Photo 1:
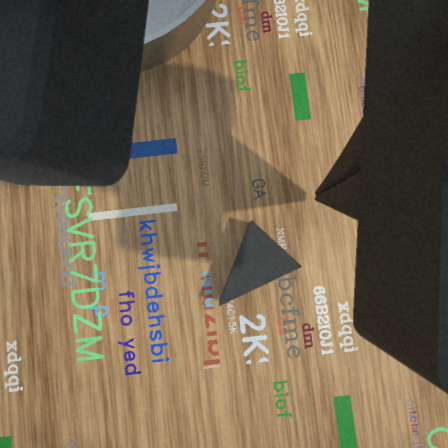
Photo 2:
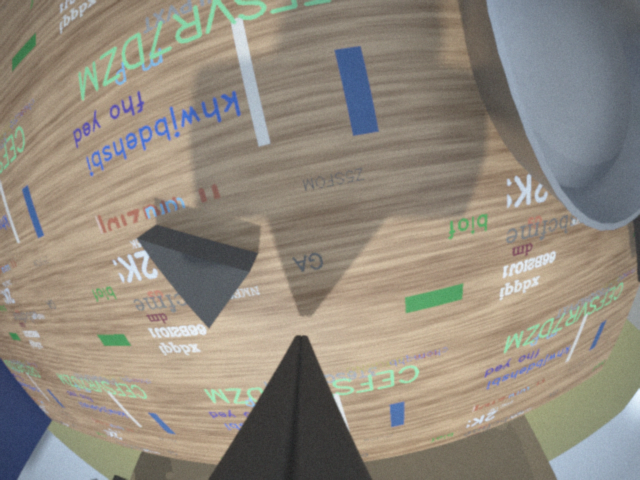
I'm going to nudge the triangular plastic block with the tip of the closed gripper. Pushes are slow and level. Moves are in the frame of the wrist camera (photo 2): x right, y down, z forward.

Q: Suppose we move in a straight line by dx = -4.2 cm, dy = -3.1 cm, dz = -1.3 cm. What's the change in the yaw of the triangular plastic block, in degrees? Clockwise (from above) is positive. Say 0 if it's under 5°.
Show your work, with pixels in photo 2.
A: The push goes from (301, 339) to (209, 281).
In photo 2, it goes mostly left.
The center of mass is at (202, 272).
The push's line passes through the center of mass.
Pushing left, through the center of mass, slides it with almost no turn.
Answer: 0

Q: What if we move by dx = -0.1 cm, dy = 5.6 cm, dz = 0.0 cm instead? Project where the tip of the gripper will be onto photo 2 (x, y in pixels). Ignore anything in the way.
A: (302, 426)

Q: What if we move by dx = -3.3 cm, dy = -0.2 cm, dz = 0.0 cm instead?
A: (237, 333)

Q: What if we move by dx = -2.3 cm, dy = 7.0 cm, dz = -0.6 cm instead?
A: (264, 447)
